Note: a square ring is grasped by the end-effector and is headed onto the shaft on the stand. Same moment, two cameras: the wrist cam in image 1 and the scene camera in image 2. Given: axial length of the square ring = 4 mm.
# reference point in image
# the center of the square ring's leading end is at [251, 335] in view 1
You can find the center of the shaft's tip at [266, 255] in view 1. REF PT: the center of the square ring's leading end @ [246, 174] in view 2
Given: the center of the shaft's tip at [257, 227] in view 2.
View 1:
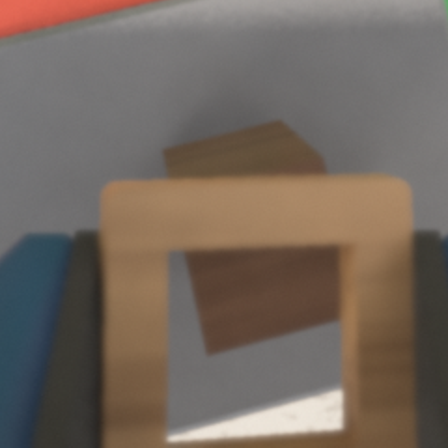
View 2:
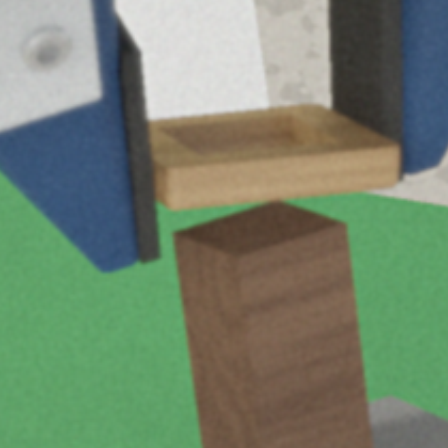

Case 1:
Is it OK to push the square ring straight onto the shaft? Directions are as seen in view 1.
Not yet. Tilt the square ring's back end 7° left, pivoting on its leading end. Roll it 13° counterclockwise, as seen from its back end. Shift the square ring 1.8 mm right and 4.4 mm up in the image. Then slide it straight on.

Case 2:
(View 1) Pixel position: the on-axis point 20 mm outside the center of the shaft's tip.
[295, 313]

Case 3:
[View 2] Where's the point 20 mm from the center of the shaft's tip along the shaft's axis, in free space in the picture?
[233, 39]

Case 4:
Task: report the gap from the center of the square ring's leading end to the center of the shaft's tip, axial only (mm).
7.2 mm

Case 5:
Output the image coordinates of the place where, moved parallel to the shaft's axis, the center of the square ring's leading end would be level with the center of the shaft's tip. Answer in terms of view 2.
[255, 242]

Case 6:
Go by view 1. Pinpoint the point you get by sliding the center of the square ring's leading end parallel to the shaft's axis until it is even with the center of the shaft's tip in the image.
[243, 313]

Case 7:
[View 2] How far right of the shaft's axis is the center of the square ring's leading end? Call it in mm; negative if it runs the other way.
-0.5
